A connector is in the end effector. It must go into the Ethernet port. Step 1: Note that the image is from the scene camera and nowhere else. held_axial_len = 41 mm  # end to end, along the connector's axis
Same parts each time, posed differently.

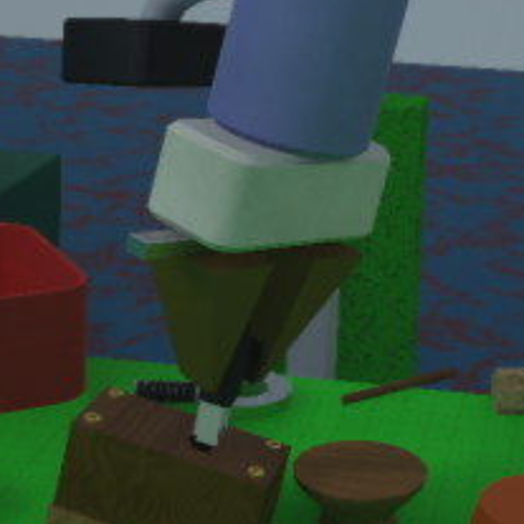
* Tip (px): (211,435)
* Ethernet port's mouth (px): (204,442)
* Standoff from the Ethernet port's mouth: 0.37 cm

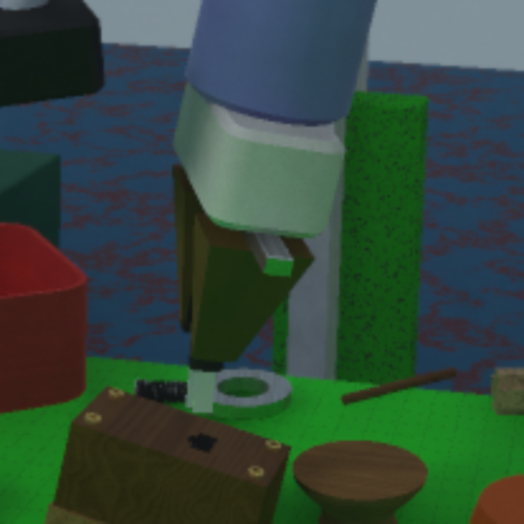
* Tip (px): (202,406)
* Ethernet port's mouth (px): (204,442)
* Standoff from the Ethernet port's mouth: 1.36 cm
